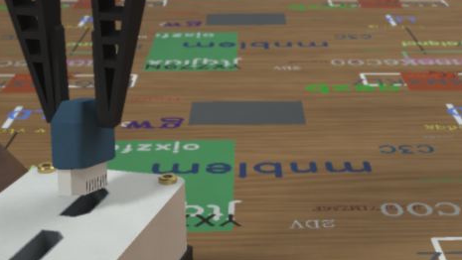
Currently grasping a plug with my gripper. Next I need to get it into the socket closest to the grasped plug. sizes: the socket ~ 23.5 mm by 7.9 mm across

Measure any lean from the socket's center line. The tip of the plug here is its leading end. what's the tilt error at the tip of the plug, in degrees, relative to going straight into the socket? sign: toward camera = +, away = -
+12°
